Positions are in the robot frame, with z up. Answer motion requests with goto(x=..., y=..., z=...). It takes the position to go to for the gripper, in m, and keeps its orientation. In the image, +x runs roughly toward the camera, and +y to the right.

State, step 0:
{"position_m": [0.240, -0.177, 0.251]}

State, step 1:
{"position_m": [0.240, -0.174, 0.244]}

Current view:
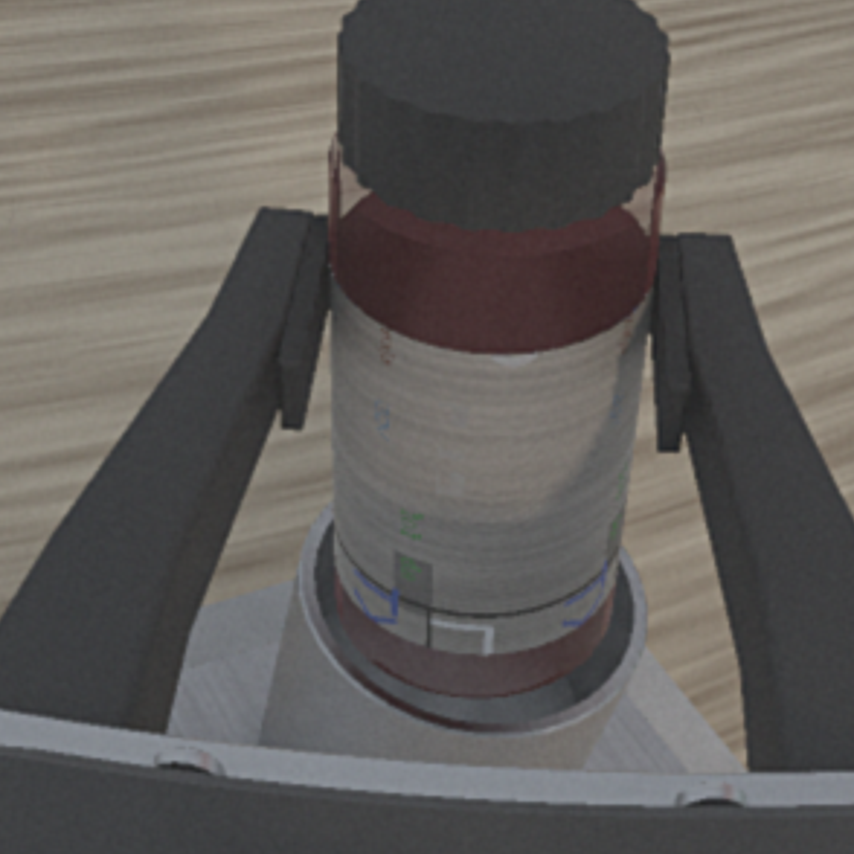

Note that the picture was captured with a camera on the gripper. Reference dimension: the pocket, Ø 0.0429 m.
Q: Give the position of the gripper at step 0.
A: [0.240, -0.177, 0.251]
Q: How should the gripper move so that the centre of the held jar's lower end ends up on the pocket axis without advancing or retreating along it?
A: goto(x=0.235, y=-0.173, z=0.244)
